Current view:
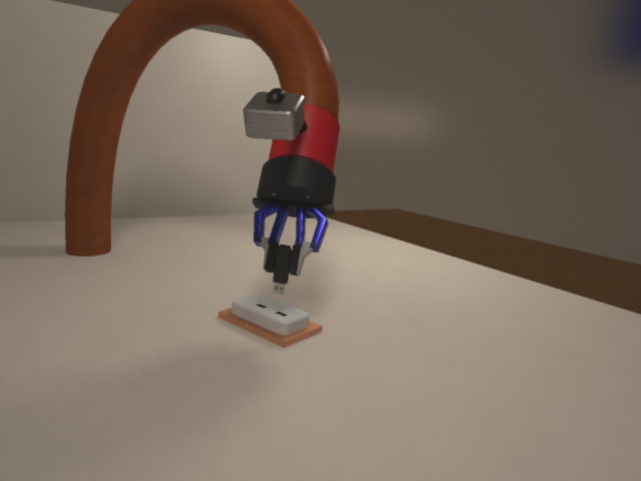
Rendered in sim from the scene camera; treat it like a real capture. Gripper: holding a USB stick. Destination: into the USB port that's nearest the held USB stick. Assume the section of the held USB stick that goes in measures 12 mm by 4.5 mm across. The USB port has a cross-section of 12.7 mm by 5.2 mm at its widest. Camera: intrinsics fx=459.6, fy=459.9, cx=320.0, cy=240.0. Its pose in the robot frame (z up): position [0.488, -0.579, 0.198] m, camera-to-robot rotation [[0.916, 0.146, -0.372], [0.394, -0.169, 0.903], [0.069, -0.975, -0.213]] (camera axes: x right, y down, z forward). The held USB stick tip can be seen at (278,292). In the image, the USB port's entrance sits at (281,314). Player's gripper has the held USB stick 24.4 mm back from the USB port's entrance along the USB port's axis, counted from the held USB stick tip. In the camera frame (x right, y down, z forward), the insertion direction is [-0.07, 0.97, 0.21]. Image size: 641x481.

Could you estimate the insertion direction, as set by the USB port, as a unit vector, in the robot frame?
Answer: [0.00, 0.00, -1.00]
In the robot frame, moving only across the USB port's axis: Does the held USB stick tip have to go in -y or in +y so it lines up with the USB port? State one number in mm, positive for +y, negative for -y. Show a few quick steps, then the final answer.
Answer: Move right ≈ 3.6 mm, along [0.89, 0.46, 0.00]
Move away from the camera ≈ 4.5 mm, along [-0.46, 0.89, 0.00]
y: 3.6 × 0.46 + 4.5 × 0.89 = 5.7 mm
=> 5.7
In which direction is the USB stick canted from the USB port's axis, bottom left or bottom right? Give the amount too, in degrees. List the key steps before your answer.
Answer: Bottom at (278,292)
50 mm back along its center line: (284,245)
If it were straight, that would be at (281,244)
The difference has a component of 3.6 px right
At about 1.02 px/mm, that's 3.6 / 1.02 = 3.5 mm
Its top leans asin(3.5 / 50) = 4° that way, so its bottom points left
=> 4° left
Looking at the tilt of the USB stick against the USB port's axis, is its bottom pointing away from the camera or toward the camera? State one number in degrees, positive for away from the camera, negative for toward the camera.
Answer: 3
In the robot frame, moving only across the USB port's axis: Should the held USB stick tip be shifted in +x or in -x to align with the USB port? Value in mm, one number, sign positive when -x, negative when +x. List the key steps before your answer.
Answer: Move right ≈ 3.6 mm, along [0.89, 0.46, 0.00]
Move away from the camera ≈ 4.5 mm, along [-0.46, 0.89, 0.00]
x: 3.6 × 0.89 + 4.5 × -0.46 = 1.1 mm
=> -1.1
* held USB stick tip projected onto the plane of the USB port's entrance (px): (277,315)
